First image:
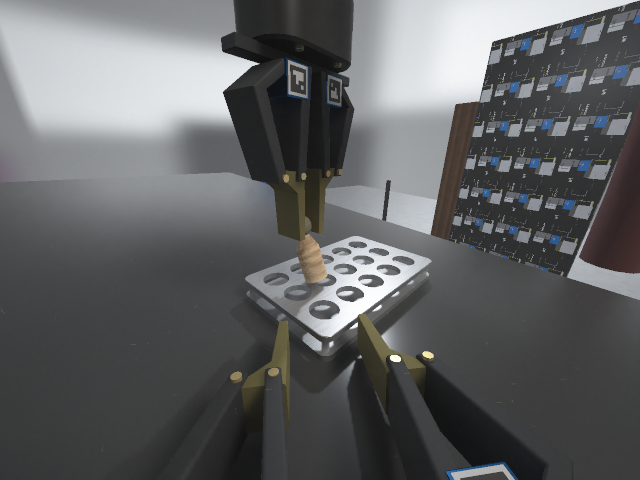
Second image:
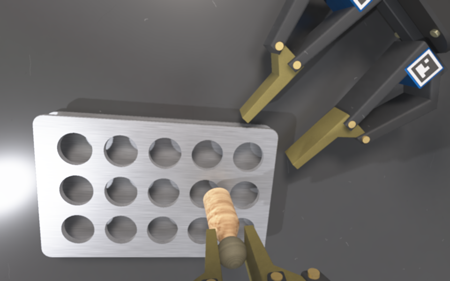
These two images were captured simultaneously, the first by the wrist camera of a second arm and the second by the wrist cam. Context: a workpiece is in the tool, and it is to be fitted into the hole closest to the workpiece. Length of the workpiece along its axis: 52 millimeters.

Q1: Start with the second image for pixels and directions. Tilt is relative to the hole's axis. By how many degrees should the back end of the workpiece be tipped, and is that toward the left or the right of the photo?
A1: 4°, toward the left.
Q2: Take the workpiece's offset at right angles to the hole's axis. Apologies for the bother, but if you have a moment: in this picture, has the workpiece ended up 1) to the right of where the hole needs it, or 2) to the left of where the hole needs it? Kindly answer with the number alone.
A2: 1
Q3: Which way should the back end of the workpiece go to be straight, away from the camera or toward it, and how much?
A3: Toward the camera, 17 degrees.
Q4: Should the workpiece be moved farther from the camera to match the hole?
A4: No
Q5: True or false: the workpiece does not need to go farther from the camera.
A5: True
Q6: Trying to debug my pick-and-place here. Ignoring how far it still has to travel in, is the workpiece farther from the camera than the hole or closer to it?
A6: Farther
